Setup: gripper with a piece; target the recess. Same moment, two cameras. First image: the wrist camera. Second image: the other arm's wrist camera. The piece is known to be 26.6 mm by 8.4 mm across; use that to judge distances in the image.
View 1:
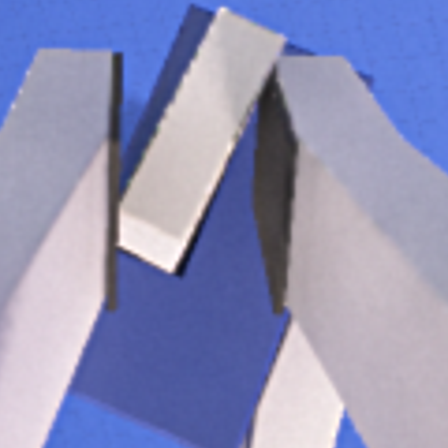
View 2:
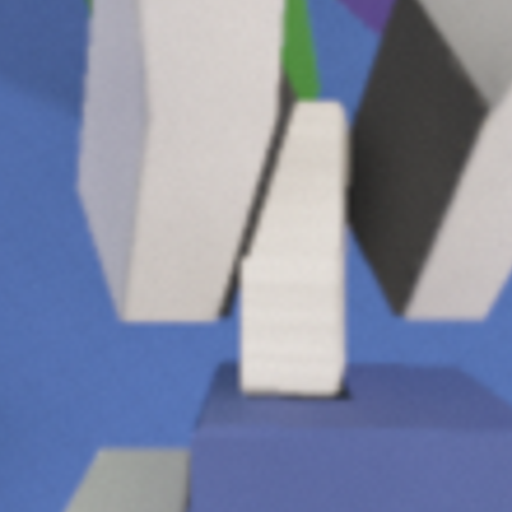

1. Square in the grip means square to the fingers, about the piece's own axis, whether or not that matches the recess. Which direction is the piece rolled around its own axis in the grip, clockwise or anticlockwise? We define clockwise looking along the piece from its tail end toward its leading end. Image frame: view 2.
clockwise
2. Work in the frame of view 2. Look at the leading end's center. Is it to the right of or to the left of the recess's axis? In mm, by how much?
0.0 mm
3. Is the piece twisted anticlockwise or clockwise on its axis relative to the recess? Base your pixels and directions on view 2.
clockwise
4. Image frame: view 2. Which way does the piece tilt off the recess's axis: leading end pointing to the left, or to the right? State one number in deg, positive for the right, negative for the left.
0
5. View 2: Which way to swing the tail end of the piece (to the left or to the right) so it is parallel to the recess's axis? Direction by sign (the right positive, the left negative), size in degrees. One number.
0
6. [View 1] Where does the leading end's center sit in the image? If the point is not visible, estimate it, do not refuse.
x=189, y=167
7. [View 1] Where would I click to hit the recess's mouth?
x=189, y=166
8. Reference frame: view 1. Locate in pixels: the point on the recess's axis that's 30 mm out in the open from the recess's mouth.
x=207, y=110
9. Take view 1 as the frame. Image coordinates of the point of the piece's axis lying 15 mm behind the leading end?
x=196, y=142
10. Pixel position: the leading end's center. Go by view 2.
x=297, y=379
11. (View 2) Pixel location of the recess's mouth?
x=297, y=382
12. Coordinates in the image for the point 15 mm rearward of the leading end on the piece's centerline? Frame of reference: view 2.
x=299, y=224
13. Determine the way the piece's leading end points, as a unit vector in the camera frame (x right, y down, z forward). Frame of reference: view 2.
[-0.01, 0.99, 0.10]
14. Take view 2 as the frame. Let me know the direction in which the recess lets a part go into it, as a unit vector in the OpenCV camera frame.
[-0.02, 0.99, 0.10]
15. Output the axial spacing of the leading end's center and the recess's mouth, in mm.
0.4
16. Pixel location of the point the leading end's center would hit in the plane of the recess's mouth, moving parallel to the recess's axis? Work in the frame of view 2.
x=297, y=382
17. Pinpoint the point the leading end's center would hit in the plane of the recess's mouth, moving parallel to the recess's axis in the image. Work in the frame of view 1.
x=188, y=167
